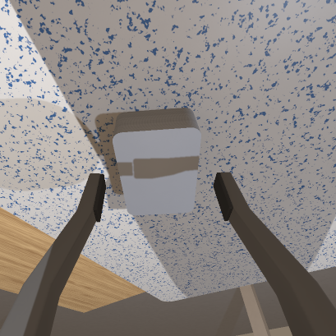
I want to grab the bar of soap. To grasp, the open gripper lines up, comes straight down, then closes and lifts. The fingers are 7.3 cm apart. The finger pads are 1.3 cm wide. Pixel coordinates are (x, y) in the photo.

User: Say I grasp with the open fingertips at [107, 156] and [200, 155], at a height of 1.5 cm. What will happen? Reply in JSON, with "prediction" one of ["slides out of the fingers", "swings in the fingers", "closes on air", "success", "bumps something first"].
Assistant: {"prediction": "success"}
